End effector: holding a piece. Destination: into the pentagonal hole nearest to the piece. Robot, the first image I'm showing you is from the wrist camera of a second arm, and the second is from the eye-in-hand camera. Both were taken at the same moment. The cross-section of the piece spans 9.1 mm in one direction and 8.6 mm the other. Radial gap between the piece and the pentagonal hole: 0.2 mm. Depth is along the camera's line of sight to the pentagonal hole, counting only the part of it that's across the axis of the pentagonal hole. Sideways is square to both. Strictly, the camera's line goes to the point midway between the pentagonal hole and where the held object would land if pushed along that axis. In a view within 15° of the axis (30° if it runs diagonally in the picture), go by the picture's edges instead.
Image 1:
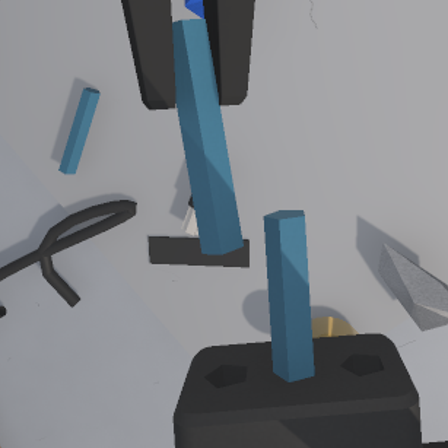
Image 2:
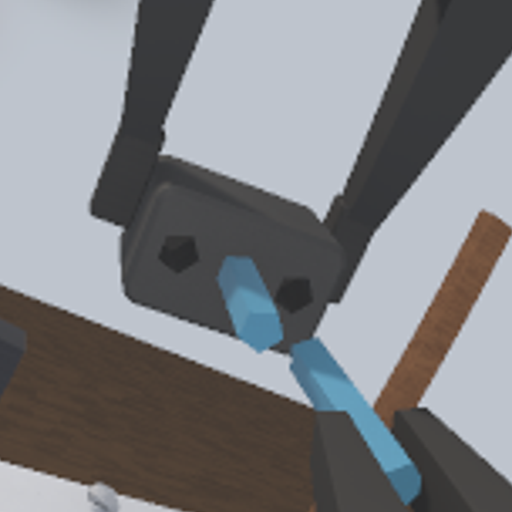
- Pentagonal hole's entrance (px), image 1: (227, 375)
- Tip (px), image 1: (223, 248)
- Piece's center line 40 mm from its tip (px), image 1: (192, 67)
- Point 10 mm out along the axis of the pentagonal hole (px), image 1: (224, 328)
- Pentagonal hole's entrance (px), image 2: (294, 294)
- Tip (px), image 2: (308, 356)
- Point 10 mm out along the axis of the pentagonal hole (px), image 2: (303, 310)
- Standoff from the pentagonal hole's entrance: 26 mm
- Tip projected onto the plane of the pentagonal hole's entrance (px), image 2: (285, 310)
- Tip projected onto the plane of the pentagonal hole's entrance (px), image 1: (230, 364)

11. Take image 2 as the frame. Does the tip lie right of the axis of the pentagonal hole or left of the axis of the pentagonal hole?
Left

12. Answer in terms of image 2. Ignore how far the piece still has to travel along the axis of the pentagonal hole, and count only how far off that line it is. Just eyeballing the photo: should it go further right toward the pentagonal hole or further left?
It should go further right.

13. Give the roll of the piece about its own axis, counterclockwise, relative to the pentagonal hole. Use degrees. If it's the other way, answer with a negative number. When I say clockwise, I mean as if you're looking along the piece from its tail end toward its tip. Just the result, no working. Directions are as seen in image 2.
20.2

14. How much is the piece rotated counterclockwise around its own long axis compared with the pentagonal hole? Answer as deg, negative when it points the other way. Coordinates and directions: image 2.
20.2

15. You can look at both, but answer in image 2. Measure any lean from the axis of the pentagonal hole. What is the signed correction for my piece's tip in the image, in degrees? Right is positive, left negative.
4.7°

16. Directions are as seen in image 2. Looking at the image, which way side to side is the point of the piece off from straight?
Left

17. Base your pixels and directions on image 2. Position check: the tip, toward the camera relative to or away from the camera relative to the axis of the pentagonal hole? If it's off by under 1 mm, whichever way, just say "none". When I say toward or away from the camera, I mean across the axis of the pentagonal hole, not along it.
Away

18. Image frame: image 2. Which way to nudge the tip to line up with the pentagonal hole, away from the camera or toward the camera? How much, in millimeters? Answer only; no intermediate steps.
Toward, 3 mm

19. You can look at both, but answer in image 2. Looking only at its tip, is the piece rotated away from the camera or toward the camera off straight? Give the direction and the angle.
Toward the camera, 3.7°

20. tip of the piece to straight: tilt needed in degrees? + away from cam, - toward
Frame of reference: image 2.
+3.7°
